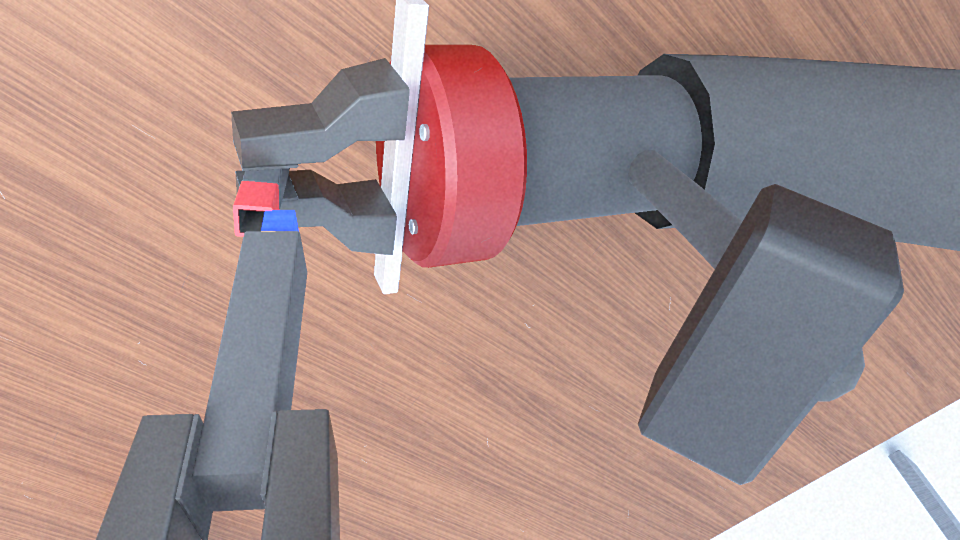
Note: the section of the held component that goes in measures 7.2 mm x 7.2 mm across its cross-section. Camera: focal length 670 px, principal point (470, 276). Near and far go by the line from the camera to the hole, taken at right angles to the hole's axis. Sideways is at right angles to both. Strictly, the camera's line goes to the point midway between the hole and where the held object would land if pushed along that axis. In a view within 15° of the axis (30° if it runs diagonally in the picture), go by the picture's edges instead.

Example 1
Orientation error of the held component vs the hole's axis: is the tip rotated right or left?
left
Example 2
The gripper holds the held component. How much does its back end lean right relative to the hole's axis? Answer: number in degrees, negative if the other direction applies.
3
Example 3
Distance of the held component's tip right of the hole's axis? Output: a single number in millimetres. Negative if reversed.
6.8
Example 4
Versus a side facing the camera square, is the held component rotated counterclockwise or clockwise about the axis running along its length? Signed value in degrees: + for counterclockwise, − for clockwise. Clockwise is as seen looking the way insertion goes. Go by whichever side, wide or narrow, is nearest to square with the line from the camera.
15
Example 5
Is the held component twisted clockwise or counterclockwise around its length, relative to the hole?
counterclockwise
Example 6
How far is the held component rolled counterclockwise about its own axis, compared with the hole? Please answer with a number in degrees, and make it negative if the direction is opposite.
6
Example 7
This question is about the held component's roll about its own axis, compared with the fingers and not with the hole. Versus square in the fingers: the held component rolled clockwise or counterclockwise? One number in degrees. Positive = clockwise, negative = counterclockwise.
0
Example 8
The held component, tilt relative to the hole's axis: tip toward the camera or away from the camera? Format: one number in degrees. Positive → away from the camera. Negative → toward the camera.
-10
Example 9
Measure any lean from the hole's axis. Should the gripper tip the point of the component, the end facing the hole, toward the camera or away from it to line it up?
Away from it
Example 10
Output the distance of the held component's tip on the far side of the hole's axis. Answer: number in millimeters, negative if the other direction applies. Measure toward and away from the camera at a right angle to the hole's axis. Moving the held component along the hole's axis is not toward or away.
-11.4
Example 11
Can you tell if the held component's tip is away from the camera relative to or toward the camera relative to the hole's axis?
toward
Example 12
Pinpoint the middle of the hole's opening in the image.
(253, 222)
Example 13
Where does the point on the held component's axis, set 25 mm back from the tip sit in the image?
(269, 297)
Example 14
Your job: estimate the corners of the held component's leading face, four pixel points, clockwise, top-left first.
(265, 209), (295, 209), (299, 230), (270, 230)
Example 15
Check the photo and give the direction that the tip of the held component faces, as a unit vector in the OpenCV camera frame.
[-0.07, -0.74, 0.66]
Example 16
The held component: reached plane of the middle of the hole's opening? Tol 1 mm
no
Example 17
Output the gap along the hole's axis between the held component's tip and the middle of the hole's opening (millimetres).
12.4
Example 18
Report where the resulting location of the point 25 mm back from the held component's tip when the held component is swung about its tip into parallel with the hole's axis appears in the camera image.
(267, 282)
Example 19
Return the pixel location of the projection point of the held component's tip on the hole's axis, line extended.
(245, 248)
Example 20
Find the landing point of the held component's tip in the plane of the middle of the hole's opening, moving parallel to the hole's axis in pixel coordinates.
(288, 194)
